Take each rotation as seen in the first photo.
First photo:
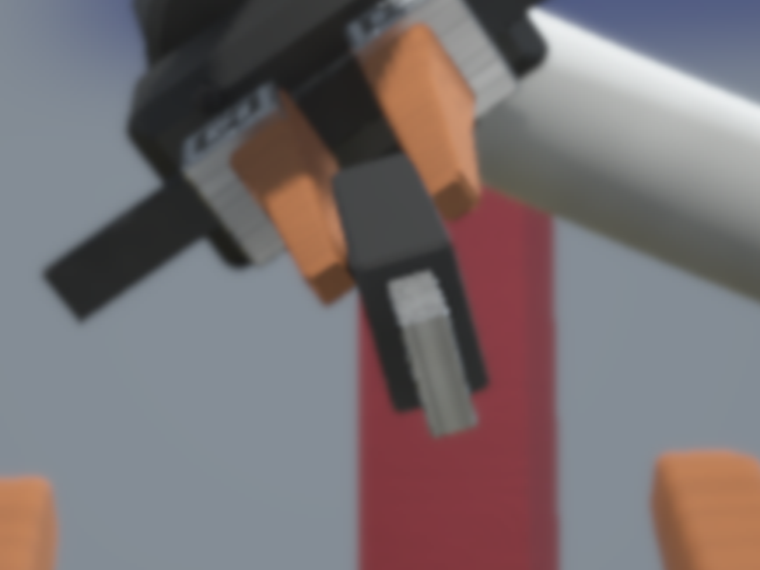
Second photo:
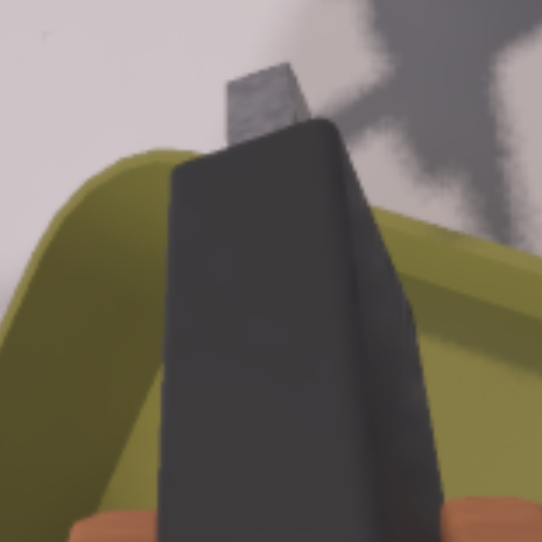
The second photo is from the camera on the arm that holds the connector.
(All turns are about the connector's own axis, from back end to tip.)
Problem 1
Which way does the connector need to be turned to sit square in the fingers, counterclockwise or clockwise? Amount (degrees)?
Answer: Counterclockwise, 19°
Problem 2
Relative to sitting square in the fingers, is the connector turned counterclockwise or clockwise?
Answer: Clockwise
